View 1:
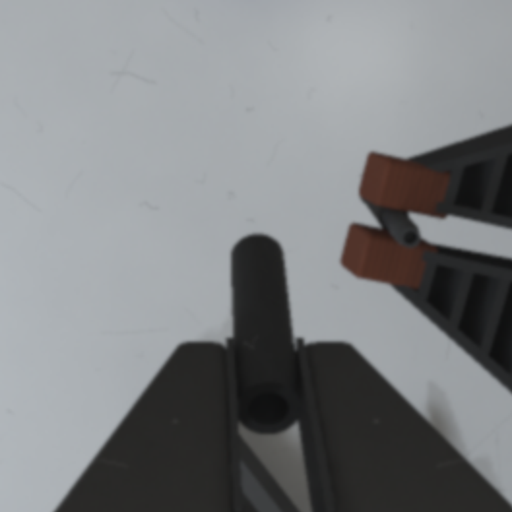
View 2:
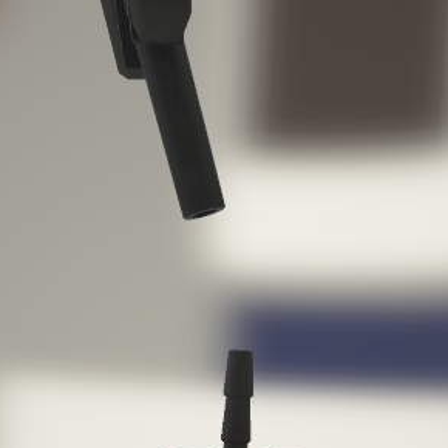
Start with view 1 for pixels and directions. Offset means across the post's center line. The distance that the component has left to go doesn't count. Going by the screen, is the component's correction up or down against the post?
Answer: The correction is down on the screen.
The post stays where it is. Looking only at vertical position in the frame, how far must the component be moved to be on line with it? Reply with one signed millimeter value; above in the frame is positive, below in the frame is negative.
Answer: -1 mm
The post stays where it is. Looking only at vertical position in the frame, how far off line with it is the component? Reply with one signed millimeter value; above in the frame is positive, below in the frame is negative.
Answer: +1 mm
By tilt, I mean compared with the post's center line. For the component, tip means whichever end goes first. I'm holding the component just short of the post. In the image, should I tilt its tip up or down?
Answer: Down
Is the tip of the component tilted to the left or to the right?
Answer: The tip is tilted to the left.
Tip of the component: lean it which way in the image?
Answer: Right
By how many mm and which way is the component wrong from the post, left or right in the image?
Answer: 26 mm left
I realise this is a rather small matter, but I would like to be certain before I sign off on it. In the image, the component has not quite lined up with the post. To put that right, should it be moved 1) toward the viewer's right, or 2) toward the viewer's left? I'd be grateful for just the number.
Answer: 1
